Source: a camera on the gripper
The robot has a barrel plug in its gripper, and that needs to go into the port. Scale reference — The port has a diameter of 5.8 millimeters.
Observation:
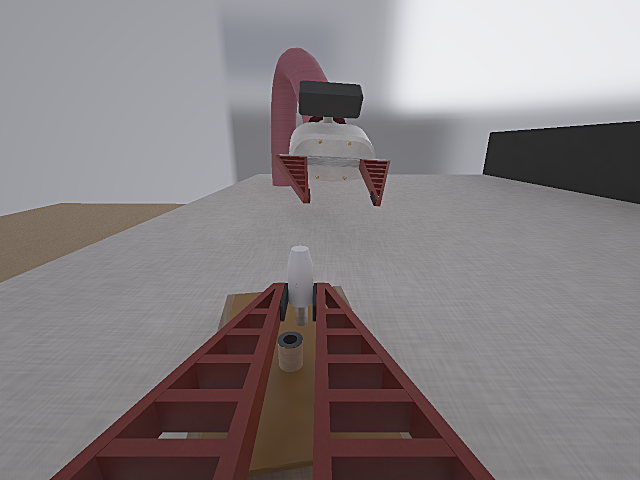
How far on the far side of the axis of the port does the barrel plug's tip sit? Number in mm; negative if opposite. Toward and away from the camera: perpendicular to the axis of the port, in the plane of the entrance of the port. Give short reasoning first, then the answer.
Bottom at [301, 323], port at [290, 339]
Gap along the axis ≈ 4.1 mm
Pushed straight in, it lands at [301, 331]
Its miss has a component of 6.8 px away from the camera
Scale that way ≈ 1.52 px/mm
Offset = 6.8 / 1.52 = 4.5 mm
Answer: 4.5
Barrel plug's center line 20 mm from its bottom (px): [300, 281]
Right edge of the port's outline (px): [297, 338]
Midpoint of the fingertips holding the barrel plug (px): [301, 289]
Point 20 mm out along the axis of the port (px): [288, 296]
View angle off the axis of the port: 52°
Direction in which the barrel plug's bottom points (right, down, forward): [0.00, 0.95, 0.32]
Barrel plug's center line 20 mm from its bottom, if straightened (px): [300, 281]
